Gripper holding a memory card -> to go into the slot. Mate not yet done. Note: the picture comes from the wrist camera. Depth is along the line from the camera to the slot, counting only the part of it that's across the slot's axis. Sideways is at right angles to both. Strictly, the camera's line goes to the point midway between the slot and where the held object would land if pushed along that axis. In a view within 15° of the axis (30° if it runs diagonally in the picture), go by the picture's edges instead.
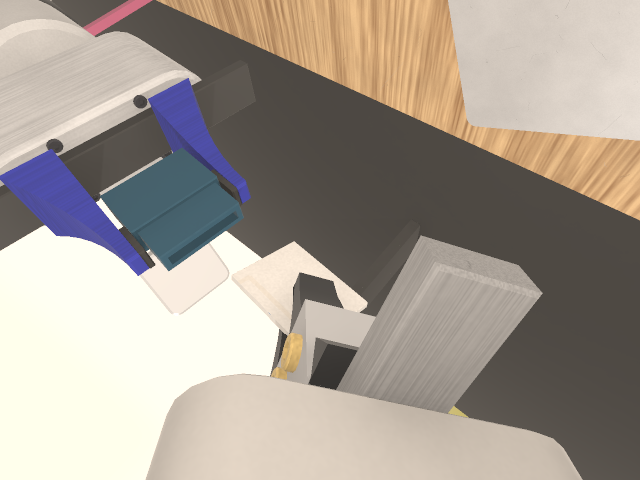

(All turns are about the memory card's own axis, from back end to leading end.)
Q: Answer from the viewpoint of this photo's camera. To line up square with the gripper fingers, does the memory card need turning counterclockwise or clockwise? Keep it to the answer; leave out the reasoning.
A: Clockwise
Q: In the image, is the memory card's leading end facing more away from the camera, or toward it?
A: Away
